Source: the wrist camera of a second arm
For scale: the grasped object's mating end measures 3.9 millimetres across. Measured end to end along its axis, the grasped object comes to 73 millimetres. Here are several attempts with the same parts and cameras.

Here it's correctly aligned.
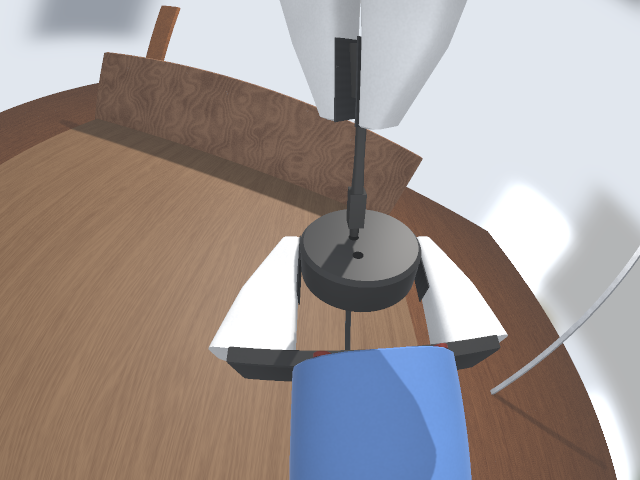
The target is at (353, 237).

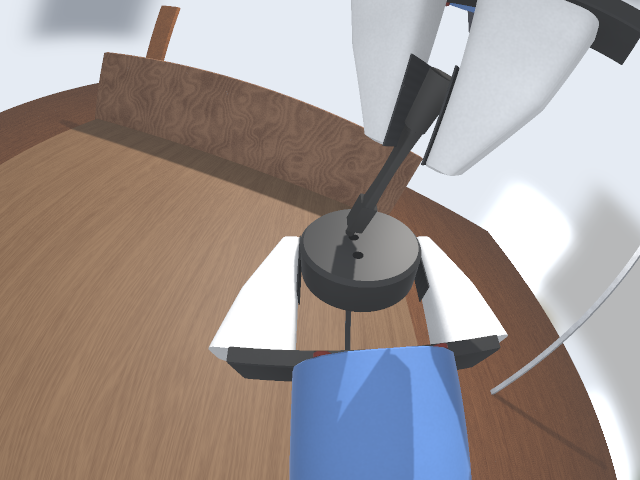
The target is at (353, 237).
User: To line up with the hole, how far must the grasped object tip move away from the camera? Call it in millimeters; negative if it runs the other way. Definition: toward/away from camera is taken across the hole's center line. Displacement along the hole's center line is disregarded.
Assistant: -1.8
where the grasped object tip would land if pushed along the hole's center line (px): (349, 234)
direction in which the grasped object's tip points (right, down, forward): [-0.27, 0.53, 0.80]
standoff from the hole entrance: 0.9 mm

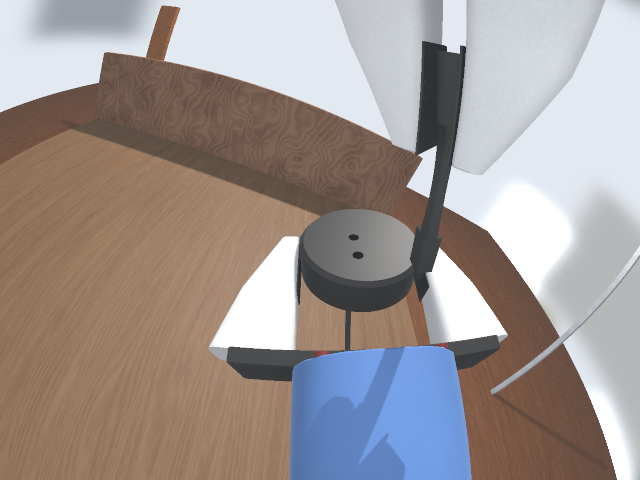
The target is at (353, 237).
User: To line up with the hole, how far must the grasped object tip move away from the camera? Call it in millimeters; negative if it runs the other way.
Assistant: +16.7
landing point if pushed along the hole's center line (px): (417, 276)
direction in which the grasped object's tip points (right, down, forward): [0.06, 0.76, 0.64]
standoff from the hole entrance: 0.5 mm

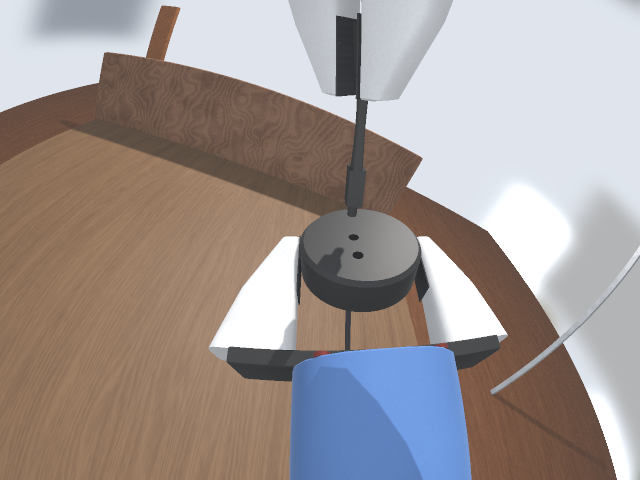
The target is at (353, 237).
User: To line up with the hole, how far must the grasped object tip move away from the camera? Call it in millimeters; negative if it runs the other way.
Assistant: -2.3
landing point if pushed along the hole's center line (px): (350, 233)
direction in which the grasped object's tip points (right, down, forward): [-0.03, 0.82, 0.58]
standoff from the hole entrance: 9.6 mm

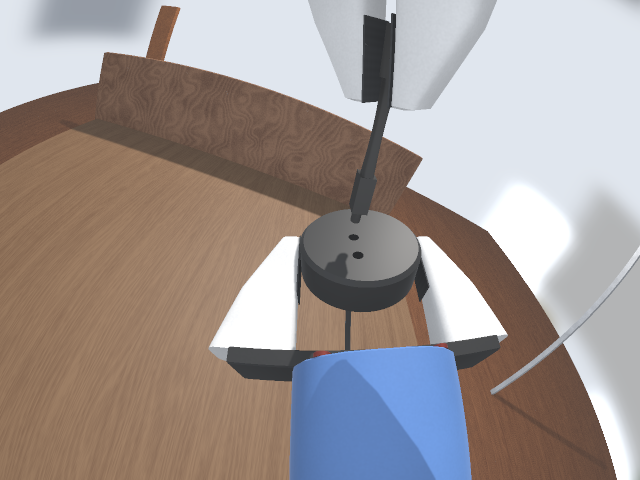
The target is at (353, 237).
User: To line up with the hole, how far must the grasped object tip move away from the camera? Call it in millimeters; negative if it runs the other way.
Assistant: +1.4
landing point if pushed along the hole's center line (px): (353, 239)
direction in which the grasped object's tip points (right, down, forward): [-0.14, 0.77, 0.62]
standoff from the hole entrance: 9.2 mm

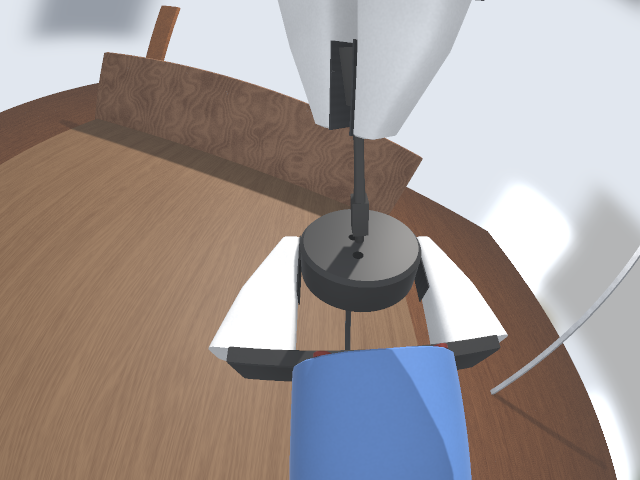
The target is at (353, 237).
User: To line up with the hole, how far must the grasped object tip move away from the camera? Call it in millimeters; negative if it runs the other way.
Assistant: +2.3
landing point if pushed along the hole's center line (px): (359, 241)
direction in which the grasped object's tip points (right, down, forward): [0.09, 0.75, 0.65]
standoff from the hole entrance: 0.3 mm

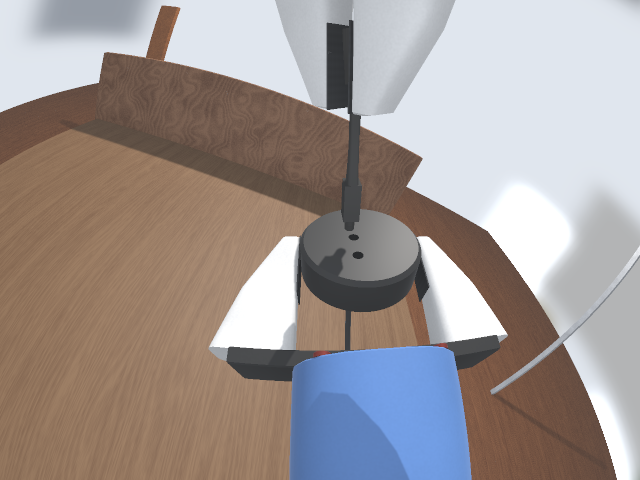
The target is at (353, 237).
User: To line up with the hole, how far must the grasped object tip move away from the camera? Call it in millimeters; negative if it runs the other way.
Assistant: +2.4
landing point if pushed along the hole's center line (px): (348, 240)
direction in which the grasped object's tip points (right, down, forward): [0.01, 0.79, 0.61]
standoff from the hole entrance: 6.0 mm
